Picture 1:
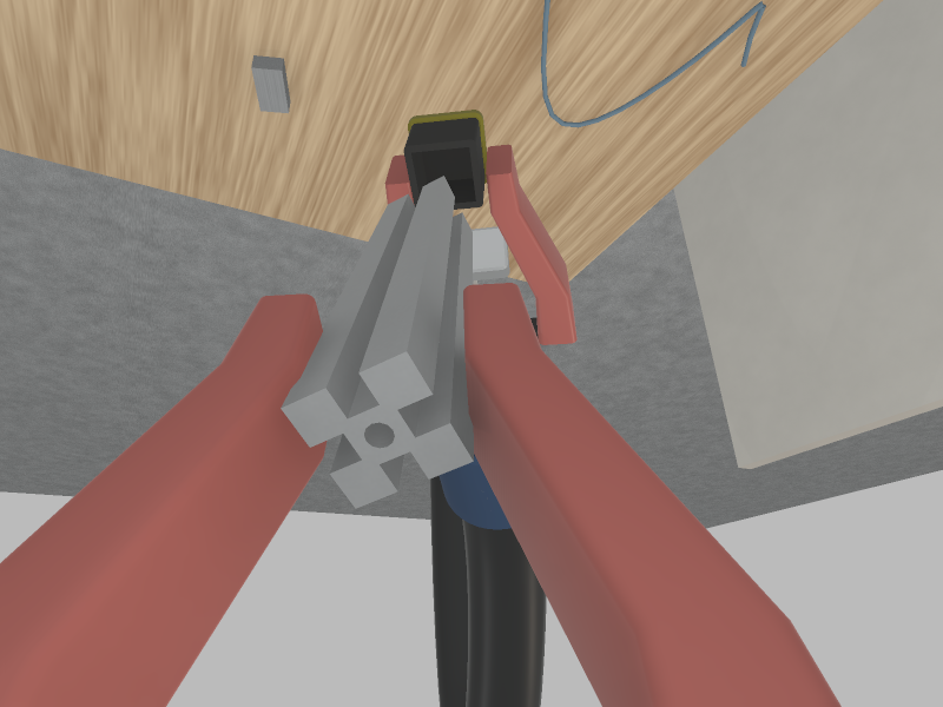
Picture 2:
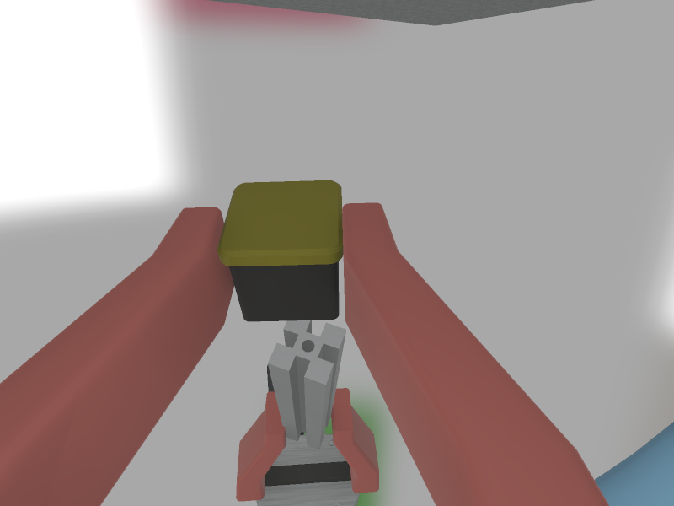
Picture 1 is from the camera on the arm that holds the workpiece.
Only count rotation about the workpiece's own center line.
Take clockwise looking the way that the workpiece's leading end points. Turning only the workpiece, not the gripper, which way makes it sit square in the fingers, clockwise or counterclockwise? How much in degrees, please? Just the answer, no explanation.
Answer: clockwise, 23 deg
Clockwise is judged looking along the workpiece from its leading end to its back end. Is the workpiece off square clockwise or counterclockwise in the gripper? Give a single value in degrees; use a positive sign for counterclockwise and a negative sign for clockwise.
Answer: -23
